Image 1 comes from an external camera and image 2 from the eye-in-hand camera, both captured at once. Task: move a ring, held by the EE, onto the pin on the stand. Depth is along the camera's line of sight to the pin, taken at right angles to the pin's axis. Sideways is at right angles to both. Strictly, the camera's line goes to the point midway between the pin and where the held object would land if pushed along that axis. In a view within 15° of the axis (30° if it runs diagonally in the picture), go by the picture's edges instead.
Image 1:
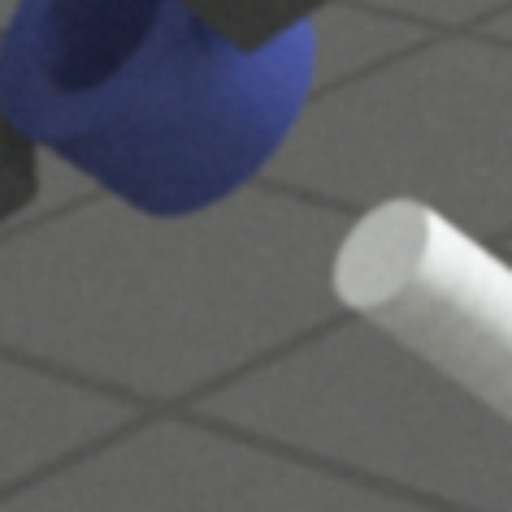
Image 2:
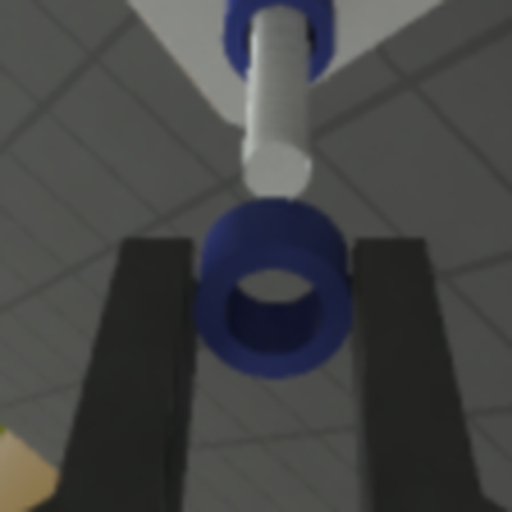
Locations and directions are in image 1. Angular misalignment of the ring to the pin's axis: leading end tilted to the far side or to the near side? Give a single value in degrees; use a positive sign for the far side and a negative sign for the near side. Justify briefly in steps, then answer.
Leading end at [213, 102]
10 mm back along its center line: [120, 35]
If it were straight, that would be at [118, 32]
The difference has a component of 3.2 px to the near side
At about 7.91 px/mm, that's 3.2 / 7.91 = 0.4 mm
Its rear end leans asin(0.4 / 10) = 2° that way, so its leading end points to the far side
Answer: 2
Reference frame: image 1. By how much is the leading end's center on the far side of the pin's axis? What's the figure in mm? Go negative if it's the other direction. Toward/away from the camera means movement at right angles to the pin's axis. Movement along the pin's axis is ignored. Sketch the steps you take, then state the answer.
Image 1: leading end at [213, 102], pin at [382, 253]
Image 2: leading end at [275, 262], pin at [276, 172]
Let g be the gap along the axis, d the offset away from image 1's camera, and s the offset downward in image 1
s ≈ -1.5 mm
In image 1 it looks 16.1 mm out along the axis: 0.79 g + 0.61 d = 16.1
In image 2 it looks 0.1 mm across the axis (right is positive): 0.53 d + 0.85 s = 0.1
Solving: g = 18.4 mm, d = 2.6 mm
Answer: 2.6
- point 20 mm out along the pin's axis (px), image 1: [202, 120]
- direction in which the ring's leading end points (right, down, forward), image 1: [0.55, 0.47, 0.69]
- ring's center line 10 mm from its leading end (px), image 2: [273, 303]
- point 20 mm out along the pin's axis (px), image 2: [275, 249]
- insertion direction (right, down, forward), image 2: [0.00, -0.57, 0.82]
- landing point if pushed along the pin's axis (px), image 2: [277, 191]
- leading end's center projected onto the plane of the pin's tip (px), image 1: [377, 224]
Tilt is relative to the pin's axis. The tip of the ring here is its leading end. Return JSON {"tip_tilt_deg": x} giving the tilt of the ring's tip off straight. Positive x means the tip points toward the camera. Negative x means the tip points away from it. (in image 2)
{"tip_tilt_deg": -2}
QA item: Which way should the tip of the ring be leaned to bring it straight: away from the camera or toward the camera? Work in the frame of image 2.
The tip should be leaned 2° toward the camera.
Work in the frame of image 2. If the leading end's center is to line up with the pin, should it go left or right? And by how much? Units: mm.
0.1 mm left
